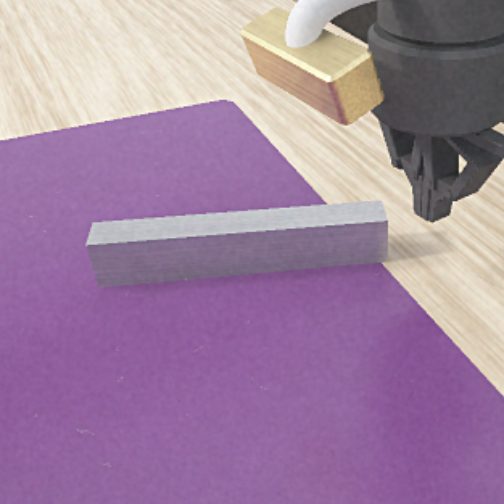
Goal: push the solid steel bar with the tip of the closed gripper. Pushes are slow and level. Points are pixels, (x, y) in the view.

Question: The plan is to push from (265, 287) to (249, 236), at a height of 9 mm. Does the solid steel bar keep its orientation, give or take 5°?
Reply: No
